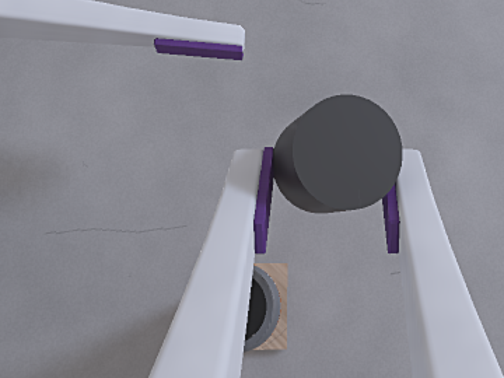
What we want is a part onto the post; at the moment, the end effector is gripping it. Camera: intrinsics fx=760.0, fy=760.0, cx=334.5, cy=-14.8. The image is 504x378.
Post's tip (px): (233, 307)
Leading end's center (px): (320, 162)
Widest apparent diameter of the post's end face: 89 px
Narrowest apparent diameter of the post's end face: 81 px
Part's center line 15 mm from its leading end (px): (335, 156)
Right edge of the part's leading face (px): (367, 164)
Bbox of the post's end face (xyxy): [192, 264, 273, 352]
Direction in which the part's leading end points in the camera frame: [-0.23, 0.30, 0.92]
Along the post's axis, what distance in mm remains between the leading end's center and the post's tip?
Hard to tell from nearly end-on: roughly 7 to 28 mm. A look from the side would settle it.
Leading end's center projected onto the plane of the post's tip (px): (316, 173)
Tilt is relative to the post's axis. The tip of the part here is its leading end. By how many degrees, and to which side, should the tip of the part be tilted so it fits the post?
9° to the right
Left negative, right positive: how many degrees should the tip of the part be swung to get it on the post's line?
9°
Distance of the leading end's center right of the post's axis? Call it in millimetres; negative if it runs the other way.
18.9
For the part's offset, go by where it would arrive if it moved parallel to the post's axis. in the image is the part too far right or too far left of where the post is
too far right
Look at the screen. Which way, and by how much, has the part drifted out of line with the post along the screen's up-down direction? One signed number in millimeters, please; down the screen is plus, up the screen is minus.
-30.4 mm
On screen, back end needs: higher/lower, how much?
Higher, 4°
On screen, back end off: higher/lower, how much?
Lower, 4°
